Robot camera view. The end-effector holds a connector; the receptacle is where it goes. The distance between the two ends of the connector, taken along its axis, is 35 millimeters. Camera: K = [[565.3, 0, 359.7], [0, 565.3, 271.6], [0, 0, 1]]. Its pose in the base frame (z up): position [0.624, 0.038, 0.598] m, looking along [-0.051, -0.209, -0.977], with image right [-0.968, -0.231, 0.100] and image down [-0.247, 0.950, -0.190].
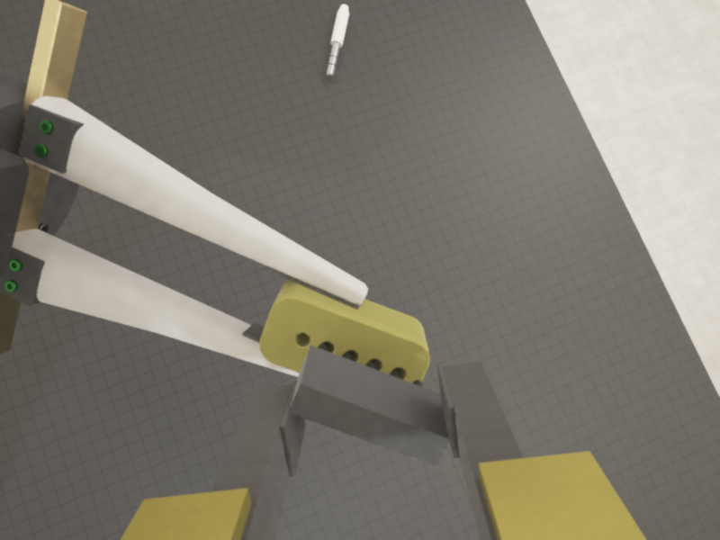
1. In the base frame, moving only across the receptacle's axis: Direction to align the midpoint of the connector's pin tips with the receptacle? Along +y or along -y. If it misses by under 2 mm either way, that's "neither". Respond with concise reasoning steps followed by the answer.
Move right ≈ -6.1 mm, along [-0.98, -0.19, 0.10]
Move to the far side ≈ -2.7 mm, along [-0.21, 0.86, -0.46]
y: -6.1 × -0.19 + -2.7 × 0.86 = -1.2 mm
Final answer: neither
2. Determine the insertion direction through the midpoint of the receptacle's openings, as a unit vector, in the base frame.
[0.00, -0.47, -0.88]
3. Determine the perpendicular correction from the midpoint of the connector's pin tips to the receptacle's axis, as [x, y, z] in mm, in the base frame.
[6.6, -1.1, 0.6]
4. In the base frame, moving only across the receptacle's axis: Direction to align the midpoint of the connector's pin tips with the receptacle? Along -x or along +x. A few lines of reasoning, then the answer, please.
Move right ≈ -6.1 mm, along [-0.98, -0.19, 0.10]
Move to the far side ≈ -2.7 mm, along [-0.21, 0.86, -0.46]
x: -6.1 × -0.98 + -2.7 × -0.21 = 6.5 mm
Final answer: +x
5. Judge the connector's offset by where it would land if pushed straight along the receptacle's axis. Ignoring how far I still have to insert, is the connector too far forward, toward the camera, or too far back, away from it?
It's too far back.
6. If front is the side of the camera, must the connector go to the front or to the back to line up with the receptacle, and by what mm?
To the front, 2.7 mm.
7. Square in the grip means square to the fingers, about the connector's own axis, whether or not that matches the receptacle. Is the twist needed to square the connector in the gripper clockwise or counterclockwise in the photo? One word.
counterclockwise
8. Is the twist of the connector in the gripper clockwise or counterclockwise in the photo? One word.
clockwise
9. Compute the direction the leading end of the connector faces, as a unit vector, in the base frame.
[0.00, -0.47, -0.88]
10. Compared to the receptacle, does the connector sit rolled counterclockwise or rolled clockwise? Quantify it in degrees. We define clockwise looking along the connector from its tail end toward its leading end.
Clockwise, 1°
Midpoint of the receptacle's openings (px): [350, 357]
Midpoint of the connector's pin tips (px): [370, 366]
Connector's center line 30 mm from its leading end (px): [370, 416]
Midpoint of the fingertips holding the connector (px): [370, 395]
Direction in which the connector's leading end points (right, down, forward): [0.02, -0.27, 0.96]
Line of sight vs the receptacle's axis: 25°
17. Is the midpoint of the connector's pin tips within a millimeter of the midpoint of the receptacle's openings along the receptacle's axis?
Yes
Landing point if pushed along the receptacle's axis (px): [370, 366]
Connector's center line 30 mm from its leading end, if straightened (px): [370, 416]
